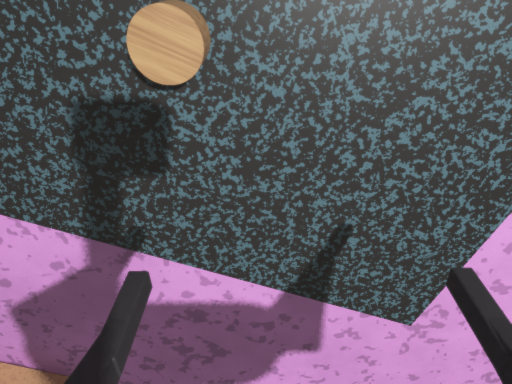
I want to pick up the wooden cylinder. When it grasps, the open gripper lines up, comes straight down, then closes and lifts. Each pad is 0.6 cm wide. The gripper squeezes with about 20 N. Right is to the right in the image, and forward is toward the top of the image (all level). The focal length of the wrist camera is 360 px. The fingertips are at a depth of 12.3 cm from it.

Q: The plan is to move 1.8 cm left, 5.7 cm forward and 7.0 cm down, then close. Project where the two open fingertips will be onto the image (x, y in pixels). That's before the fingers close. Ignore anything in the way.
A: (133, 64) and (370, 58)

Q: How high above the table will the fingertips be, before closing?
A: 1.0 cm

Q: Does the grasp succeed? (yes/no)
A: no

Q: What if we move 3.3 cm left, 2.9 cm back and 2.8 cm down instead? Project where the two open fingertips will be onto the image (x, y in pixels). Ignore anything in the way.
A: (105, 280) and (328, 278)

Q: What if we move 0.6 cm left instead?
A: (134, 278) and (430, 276)

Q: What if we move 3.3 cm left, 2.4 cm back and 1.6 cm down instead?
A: (92, 292) and (334, 290)
